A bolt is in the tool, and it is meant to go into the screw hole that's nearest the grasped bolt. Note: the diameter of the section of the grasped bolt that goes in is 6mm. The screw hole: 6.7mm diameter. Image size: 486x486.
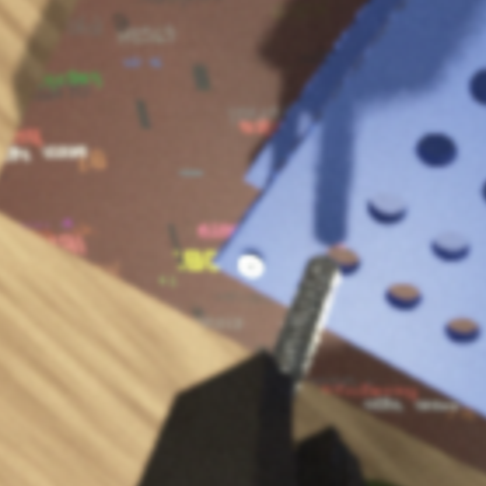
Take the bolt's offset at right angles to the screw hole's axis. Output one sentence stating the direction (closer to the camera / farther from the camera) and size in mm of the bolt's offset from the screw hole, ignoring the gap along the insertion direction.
The bolt is 1.4 mm closer to the camera.
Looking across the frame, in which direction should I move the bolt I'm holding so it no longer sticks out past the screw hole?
To the right.
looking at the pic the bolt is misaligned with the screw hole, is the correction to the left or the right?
to the right
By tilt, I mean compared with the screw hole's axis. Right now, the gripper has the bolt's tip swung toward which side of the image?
Right
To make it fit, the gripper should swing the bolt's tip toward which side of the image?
Left
